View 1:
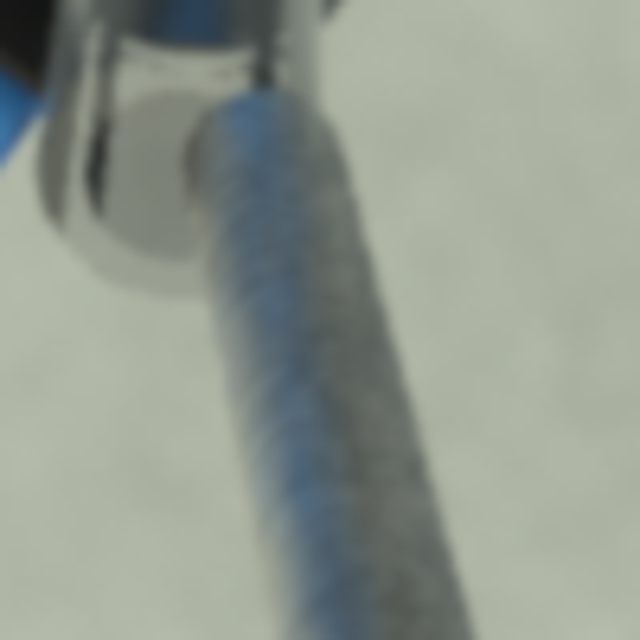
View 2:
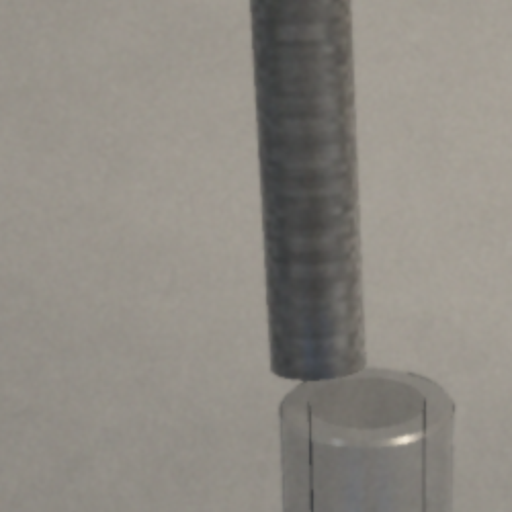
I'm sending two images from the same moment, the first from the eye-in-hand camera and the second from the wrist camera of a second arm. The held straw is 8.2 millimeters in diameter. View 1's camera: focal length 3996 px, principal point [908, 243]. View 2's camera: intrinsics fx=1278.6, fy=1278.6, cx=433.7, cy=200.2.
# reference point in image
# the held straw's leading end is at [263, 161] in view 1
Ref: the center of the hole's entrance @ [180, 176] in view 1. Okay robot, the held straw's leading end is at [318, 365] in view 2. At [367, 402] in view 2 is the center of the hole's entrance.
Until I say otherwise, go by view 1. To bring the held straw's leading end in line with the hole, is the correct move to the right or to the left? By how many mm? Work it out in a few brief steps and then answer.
Tip at [263, 161], hole at [180, 176]
Gap along the axis ≈ 2.4 mm
Pushed straight in, it lands at [263, 142]
Its miss has a component of 81.9 px to the right
Scale that way ≈ 19.39 px/mm
Offset = 81.9 / 19.39 = 4.2 mm
Answer: left, 4.2 mm

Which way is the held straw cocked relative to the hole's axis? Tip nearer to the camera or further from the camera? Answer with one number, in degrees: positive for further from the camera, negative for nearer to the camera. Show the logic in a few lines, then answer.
If it were straight, the held straw would be seen about 24° from end-on
It's seen about 27° from end-on
Its back end leans 27 - 24 = 3° further from the camera, so its tip points nearer to the camera
Answer: -3

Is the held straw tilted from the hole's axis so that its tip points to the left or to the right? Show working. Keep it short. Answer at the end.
Tip at [263, 161]
30 mm back along its center line: [330, 451]
If it were straight, that would be at [257, 429]
The difference has a component of 74.6 px to the right
At about 22.38 px/mm, that's 74.6 / 22.38 = 3.3 mm
Its back end leans asin(3.3 / 30) = 6° that way, so its tip points to the left
Answer: left

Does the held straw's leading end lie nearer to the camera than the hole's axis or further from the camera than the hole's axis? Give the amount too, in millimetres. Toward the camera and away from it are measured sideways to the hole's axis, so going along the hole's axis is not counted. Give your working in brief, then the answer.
View 1: tip at [263, 161], hole at [180, 176]
View 2: tip at [318, 365], hole at [367, 402]
Let g be the gap along the axis, d the offset away from view 1's camera, and s the offset to the right in view 1
s ≈ 4.2 mm
In view 1 it looks -1.1 mm out along the axis: 0.41 g + 0.91 d - 0.02 s = -1.1
In view 2 it looks 3.2 mm out along the axis: 0.9 g + 0.24 d + 0.36 s = 3.2
Solving: g = 2.5 mm, d = -2.2 mm
Answer: nearer, 2.2 mm
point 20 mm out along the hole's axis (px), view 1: [168, 345]
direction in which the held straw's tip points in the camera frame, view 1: [-0.24, -0.46, 0.86]
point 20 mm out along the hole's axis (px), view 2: [365, 174]
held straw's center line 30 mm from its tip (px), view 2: [301, 11]
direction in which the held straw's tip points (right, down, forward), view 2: [0.03, 0.98, 0.18]
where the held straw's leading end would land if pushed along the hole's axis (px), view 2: [319, 391]
